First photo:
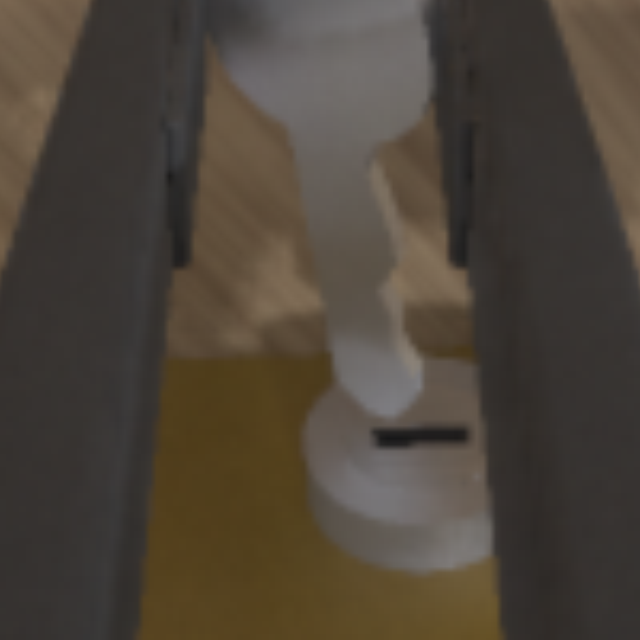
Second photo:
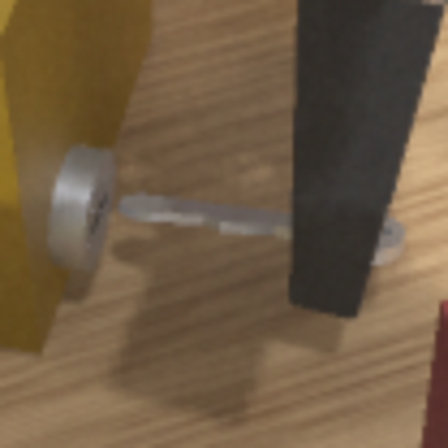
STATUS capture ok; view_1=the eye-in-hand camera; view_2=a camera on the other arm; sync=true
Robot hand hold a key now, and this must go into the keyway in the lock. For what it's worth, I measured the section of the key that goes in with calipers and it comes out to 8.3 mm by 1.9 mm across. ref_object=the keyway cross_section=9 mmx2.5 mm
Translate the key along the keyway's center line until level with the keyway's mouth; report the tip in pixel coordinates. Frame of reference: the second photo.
(104, 201)

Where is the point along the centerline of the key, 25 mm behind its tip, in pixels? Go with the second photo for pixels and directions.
(255, 222)

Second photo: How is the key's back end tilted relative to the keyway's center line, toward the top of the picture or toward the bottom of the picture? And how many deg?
4 deg up

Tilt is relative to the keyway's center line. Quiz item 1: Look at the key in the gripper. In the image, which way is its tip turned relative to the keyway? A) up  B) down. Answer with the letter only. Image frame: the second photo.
B

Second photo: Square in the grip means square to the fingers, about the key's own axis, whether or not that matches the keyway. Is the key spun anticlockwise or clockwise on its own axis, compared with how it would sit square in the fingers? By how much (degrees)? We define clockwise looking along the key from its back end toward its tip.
30 deg clockwise

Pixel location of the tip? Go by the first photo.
(385, 408)

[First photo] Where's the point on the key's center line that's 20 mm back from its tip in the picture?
(357, 239)

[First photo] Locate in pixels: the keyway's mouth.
(421, 436)

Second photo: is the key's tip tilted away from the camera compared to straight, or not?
no

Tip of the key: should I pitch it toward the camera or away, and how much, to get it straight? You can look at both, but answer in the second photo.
Away, 3°

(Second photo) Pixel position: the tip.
(119, 204)

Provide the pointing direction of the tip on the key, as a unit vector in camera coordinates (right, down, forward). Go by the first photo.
[0.14, 0.83, 0.53]

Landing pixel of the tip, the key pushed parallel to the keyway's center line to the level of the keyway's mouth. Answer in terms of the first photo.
(386, 430)

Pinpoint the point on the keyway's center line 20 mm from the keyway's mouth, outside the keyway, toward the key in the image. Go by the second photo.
(207, 233)

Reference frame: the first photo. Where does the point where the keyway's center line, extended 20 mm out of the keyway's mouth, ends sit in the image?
(417, 270)

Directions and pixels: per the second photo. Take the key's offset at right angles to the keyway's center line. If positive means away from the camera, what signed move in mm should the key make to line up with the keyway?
-2.7 mm

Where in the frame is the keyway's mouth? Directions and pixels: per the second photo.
(99, 212)

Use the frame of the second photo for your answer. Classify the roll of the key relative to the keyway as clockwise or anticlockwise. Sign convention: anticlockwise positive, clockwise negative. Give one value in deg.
-30

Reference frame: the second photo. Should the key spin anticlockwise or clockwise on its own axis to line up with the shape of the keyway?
anticlockwise

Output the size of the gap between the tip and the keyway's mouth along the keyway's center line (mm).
2.9

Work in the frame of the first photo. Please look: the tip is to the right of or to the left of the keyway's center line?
left

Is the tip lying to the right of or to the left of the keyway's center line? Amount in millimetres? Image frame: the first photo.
3.2 mm left
